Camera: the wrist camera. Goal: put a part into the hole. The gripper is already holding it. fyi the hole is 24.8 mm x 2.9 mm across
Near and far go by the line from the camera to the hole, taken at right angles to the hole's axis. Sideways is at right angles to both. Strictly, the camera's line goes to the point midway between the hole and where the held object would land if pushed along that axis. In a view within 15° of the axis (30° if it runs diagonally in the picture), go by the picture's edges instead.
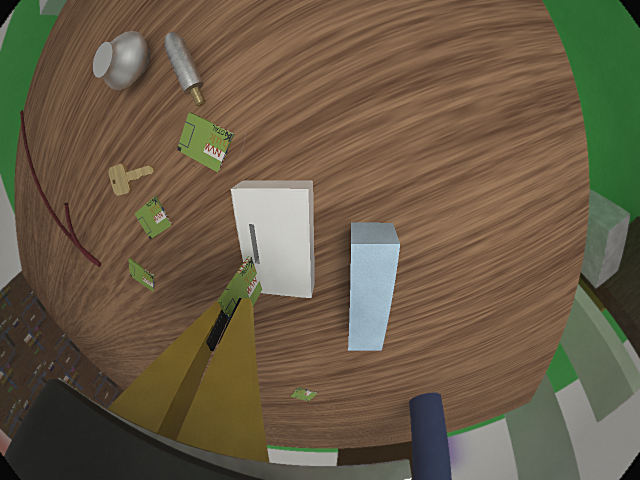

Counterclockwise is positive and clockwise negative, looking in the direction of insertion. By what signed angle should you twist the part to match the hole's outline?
-4°
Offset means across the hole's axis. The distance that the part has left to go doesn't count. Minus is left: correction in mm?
-8.6 mm
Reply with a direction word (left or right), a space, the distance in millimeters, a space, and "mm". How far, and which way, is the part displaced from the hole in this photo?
right 8.6 mm
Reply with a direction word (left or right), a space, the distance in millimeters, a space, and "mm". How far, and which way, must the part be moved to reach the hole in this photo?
left 8.6 mm
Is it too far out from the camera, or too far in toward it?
Too far out from the camera, 10.9 mm.
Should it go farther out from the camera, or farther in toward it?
Farther in toward the camera, 10.9 mm.
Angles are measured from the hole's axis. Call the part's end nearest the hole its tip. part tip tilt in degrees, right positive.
2
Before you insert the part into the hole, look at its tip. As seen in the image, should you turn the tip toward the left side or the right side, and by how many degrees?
The left side, 2 degrees
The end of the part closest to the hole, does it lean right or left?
It leans right.
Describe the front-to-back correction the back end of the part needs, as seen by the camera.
Leaning toward the camera
